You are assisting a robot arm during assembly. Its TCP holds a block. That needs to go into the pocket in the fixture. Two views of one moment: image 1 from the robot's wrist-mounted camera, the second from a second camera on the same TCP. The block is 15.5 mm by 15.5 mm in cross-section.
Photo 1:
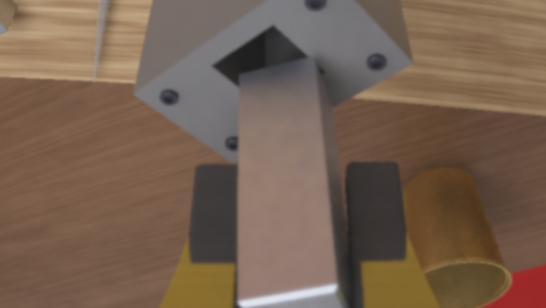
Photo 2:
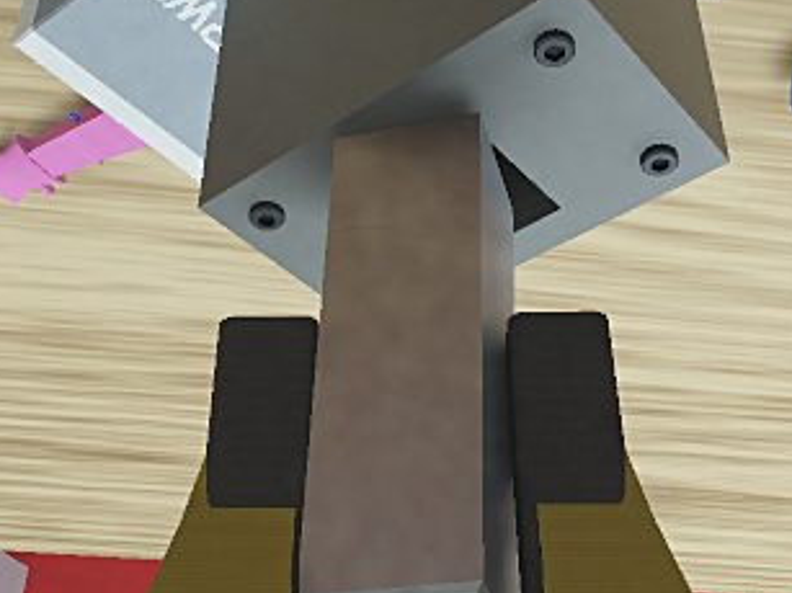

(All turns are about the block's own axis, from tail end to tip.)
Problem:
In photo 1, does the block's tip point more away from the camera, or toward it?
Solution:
away

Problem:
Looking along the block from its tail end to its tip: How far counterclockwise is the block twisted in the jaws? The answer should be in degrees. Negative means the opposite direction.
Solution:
15
